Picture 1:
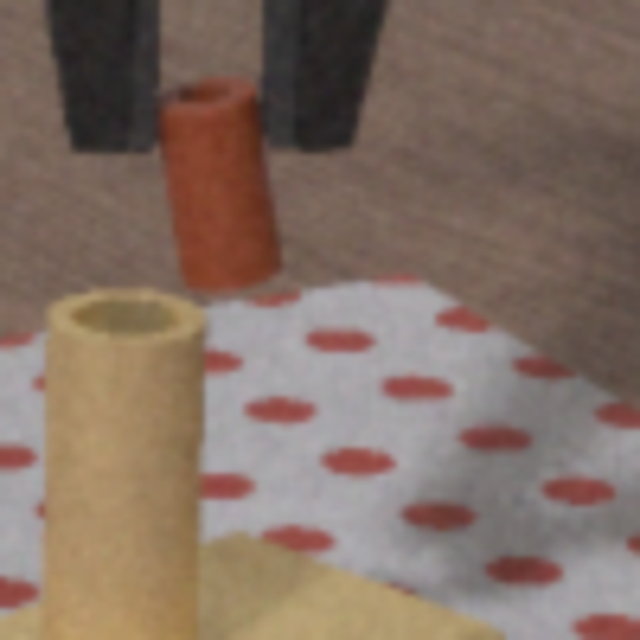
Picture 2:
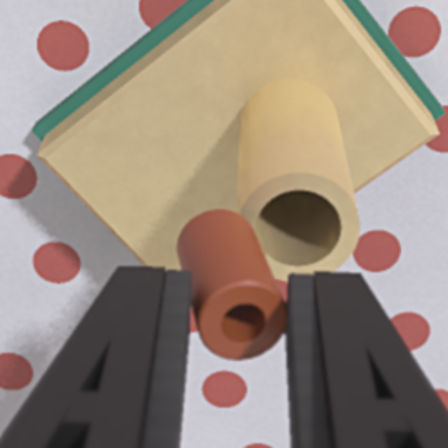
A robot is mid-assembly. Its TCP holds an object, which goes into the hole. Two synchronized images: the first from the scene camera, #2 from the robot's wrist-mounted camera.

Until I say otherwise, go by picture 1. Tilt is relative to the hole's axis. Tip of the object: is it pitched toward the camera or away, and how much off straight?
Away, 2°
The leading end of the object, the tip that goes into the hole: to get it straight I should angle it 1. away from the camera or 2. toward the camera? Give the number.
2
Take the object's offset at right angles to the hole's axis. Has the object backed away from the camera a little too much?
Yes
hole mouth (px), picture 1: [126, 316]
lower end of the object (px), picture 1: [232, 272]
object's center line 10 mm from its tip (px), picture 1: [213, 153]
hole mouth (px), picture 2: [298, 228]
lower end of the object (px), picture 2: [216, 245]
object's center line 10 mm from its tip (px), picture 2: [233, 295]
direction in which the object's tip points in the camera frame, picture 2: [-0.19, -0.40, 0.90]
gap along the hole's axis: 3 mm
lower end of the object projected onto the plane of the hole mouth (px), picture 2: [217, 230]
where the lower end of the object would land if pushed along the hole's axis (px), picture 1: [231, 314]
